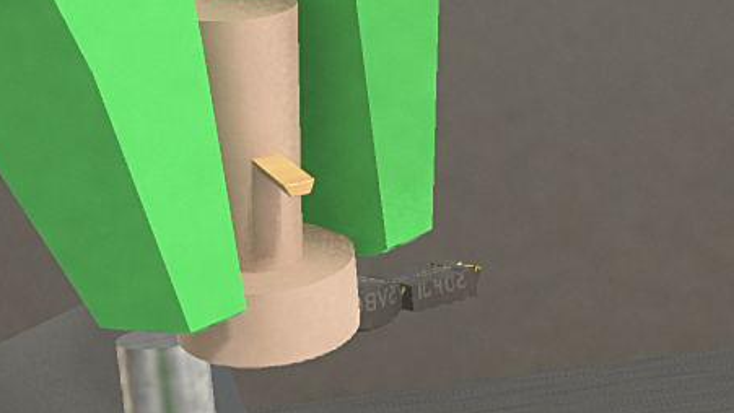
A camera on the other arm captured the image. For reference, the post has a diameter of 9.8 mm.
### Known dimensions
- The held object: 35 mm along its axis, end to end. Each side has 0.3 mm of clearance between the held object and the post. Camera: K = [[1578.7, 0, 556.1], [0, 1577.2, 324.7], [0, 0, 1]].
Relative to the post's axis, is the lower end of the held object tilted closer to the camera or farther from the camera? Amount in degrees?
Farther, 11 deg
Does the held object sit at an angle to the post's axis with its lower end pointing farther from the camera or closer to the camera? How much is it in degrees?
Farther, 11 deg
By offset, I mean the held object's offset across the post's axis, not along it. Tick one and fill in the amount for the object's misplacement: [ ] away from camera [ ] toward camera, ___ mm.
Toward camera, 8.3 mm
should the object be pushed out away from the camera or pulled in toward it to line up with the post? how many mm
pushed out away from the camera, 8.3 mm
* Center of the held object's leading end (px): [269, 328]
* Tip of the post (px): [161, 336]
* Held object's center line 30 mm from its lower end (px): [239, 54]
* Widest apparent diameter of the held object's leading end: 183 px
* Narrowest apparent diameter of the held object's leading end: 76 px
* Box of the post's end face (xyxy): [115, 325, 206, 349]
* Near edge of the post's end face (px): [161, 348]
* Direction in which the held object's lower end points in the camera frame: [0.02, 0.90, 0.43]
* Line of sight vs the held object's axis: 65 deg
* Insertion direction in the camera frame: [0.05, 0.96, 0.26]
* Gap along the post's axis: 1.8 mm
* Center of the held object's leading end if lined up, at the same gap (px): [159, 320]
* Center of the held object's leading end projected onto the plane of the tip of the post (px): [271, 344]
